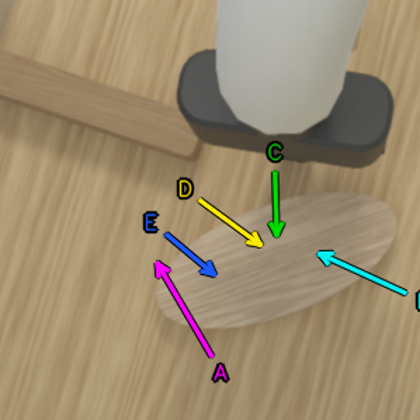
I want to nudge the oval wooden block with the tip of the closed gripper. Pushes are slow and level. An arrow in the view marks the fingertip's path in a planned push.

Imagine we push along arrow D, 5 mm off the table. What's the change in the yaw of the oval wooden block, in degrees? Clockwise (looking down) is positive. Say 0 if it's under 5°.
0
